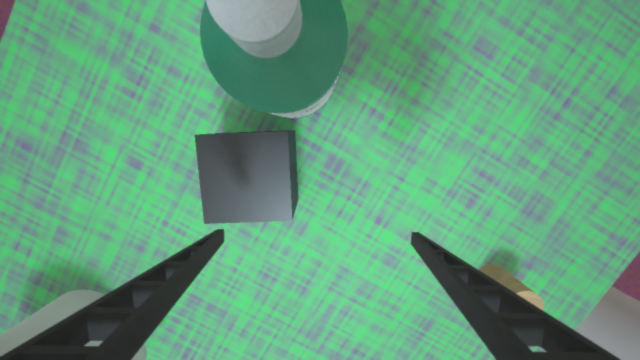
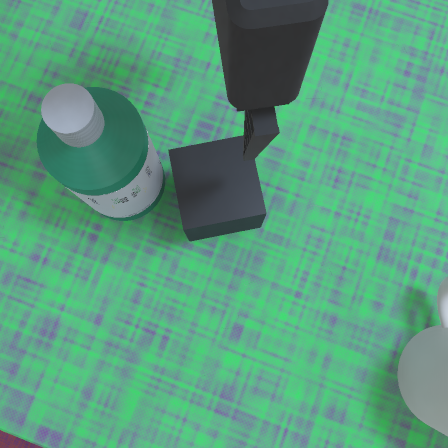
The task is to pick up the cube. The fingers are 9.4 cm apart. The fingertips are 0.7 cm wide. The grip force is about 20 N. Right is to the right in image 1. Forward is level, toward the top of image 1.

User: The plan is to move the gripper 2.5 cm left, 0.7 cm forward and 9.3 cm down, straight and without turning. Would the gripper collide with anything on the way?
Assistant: Yes

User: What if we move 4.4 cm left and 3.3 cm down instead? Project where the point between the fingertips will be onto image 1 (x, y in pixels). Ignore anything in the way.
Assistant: (246, 216)

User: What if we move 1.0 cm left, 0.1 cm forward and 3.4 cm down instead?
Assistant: (301, 214)
